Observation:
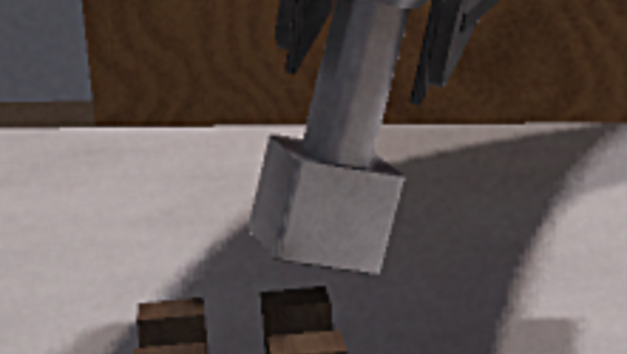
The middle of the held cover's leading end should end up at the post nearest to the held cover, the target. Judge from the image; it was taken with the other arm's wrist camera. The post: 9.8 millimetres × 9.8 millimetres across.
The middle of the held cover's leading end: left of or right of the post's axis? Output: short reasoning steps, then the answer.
Leading end at (311, 251), post at (294, 297)
Gap along the axis ≈ 6.5 mm
Pushed straight on, it lands at (315, 294)
Its miss has a component of 20.6 px right
Scale that way ≈ 6.88 px/mm
Offset = 20.6 / 6.88 = 3.0 mm
So: right
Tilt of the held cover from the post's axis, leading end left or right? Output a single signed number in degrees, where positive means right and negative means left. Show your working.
Leading end at (311, 251)
30 mm back along its center line: (361, 49)
If it were straight, that would be at (295, 45)
The difference has a component of 65.4 px right
At about 7.2 px/mm, that's 65.4 / 7.2 = 9.1 mm
Its tail end leans asin(9.1 / 30) = 18° that way, so its leading end points left
So: -18
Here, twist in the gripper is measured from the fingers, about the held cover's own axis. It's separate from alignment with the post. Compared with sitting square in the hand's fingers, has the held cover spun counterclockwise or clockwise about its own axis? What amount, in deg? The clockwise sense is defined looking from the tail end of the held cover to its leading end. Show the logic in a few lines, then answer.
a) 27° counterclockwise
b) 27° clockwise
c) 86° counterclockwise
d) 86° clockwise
Across its leading end, its midline runs from (258, 243) to (364, 259)
Square in the fingers, that would run from (258, 236) to (366, 266)
So it's rolled about 27° counterclockwise
So: a
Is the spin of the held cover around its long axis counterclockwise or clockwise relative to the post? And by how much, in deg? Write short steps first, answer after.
Across its leading end, its midline runs from (258, 243) to (364, 259)
Matched to the post, that would run from (257, 240) to (366, 262)
So it's rolled about 12° counterclockwise
So: 12° counterclockwise
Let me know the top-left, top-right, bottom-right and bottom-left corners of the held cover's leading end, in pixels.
(245, 227), (347, 243), (381, 276), (272, 260)
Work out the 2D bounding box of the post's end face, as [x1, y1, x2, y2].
[259, 285, 331, 308]
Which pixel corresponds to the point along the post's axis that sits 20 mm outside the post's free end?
(283, 163)
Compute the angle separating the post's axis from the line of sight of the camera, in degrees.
75
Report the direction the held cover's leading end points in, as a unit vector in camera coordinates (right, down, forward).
[-0.19, 0.93, 0.30]
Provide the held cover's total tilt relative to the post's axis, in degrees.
18
